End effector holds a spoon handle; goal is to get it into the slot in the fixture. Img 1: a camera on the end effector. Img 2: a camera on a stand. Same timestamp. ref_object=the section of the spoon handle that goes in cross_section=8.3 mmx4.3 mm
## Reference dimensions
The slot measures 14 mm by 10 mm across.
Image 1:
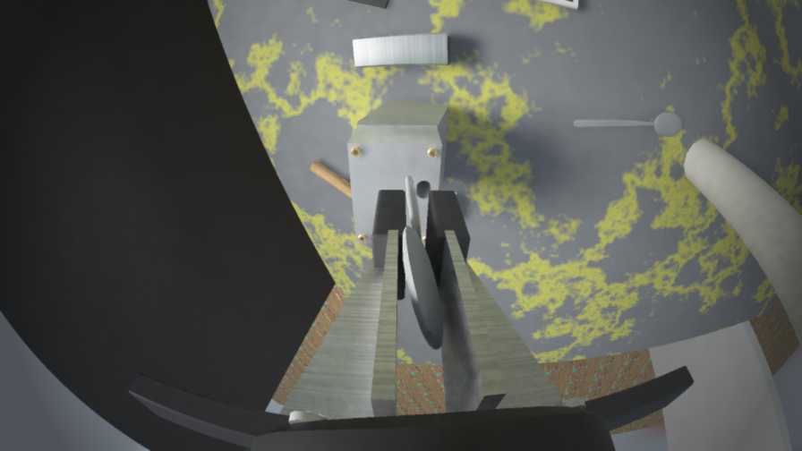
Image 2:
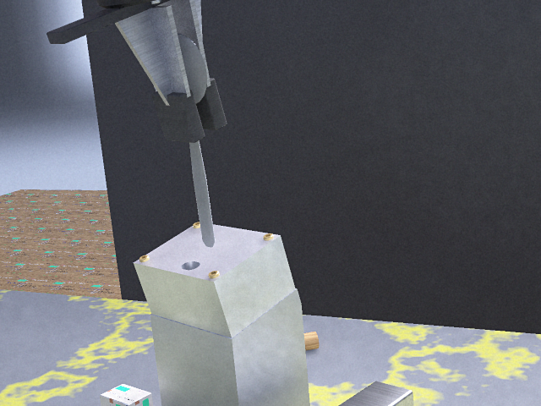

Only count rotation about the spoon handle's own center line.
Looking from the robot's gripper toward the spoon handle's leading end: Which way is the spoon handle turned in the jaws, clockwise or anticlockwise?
Anticlockwise
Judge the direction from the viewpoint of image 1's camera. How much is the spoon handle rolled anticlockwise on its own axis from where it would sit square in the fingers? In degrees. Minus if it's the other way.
20
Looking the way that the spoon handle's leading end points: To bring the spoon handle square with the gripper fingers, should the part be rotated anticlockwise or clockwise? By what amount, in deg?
Clockwise, 20 degrees
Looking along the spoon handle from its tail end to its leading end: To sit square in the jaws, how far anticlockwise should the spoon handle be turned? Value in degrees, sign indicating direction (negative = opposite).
-20
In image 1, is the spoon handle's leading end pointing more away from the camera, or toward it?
Away
